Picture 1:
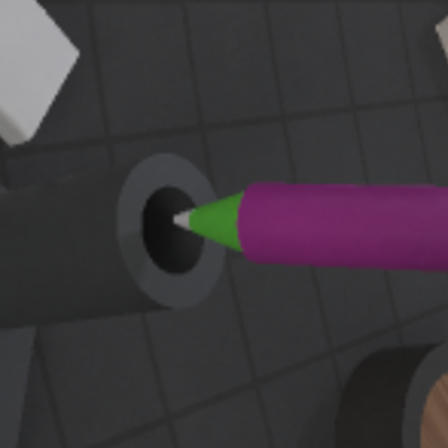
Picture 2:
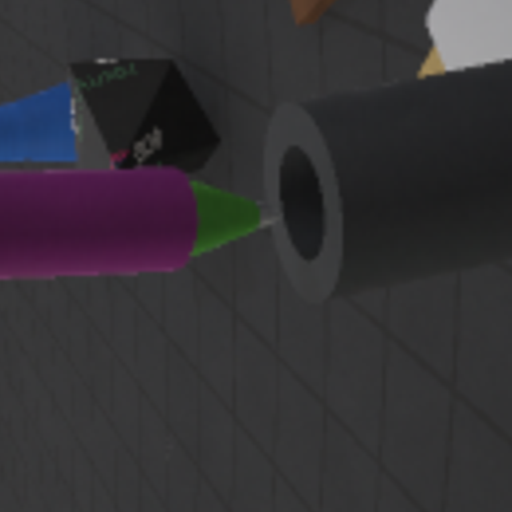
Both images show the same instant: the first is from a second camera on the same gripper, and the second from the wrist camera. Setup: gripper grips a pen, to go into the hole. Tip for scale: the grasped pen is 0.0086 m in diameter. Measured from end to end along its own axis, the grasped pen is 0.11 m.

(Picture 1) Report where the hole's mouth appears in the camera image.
(173, 230)

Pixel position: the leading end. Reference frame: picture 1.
(175, 219)

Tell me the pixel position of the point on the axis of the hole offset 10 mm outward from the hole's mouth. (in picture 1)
(231, 219)

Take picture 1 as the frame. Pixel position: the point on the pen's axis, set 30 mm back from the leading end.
(409, 228)

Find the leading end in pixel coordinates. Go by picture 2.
(277, 214)

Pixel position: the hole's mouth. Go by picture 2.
(301, 203)

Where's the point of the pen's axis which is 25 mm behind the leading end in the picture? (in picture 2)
(30, 224)

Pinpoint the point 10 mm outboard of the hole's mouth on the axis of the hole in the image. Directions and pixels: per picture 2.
(198, 223)

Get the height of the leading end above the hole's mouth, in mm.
1.9 mm

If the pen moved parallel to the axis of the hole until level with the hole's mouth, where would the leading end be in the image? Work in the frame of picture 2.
(296, 211)

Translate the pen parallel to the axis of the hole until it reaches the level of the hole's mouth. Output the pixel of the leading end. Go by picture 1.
(164, 221)

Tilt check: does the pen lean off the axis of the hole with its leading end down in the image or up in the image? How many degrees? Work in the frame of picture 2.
Down, 7 deg

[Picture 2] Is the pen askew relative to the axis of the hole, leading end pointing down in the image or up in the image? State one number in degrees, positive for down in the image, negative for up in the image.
7

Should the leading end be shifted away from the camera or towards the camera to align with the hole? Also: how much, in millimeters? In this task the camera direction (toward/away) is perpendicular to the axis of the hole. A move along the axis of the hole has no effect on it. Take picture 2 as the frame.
Towards, 1.5 mm

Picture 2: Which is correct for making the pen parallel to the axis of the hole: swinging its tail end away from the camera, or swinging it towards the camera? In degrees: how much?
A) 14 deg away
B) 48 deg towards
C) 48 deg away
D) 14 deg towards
A

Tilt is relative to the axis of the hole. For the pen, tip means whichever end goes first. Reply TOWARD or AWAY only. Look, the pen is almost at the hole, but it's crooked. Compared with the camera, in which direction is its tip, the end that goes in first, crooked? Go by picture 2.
AWAY

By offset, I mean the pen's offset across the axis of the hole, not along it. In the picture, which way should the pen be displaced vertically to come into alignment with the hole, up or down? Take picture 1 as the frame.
Down

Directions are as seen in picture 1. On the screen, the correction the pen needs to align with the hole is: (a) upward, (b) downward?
(b) downward
